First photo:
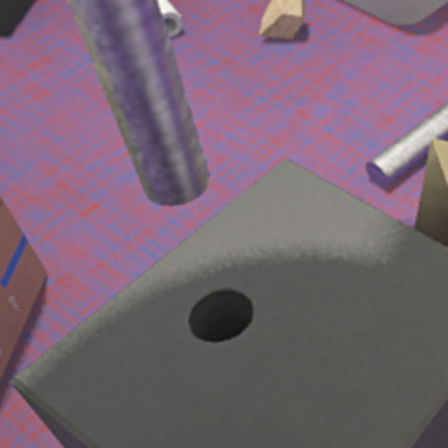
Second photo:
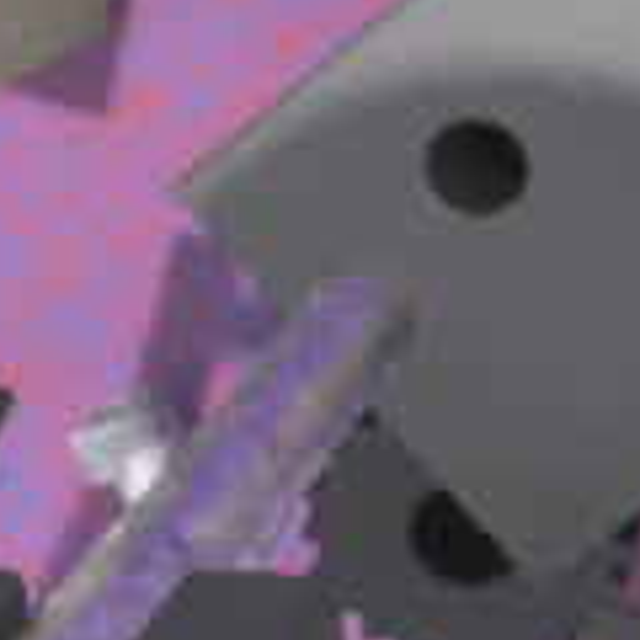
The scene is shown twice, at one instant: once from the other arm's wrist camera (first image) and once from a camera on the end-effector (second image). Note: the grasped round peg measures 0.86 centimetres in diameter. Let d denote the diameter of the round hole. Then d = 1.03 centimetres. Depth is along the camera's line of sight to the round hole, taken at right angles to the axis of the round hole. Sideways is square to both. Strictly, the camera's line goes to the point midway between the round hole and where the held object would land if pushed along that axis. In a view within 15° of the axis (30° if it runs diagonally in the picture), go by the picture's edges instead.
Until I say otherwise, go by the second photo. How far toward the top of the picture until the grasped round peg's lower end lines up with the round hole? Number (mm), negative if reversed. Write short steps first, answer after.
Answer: Leading end at (364, 317), round hole at (475, 169)
Gap along the axis ≈ 31.6 mm
Pushed straight in, it lands at (479, 169)
Its miss has a component of 0.1 px toward the bottom of the picture
Scale that way ≈ 9.48 px/mm
Offset = 0.1 / 9.48 = 0.0 mm
Answer: 0.0

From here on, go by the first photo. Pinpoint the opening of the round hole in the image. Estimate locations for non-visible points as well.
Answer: (220, 314)

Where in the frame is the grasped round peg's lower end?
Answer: (177, 182)

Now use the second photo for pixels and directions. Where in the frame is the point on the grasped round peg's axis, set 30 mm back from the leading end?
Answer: (191, 541)

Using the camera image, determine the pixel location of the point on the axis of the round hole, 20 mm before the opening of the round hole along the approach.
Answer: (408, 255)

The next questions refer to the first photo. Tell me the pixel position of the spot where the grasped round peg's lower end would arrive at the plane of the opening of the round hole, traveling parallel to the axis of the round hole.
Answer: (223, 313)
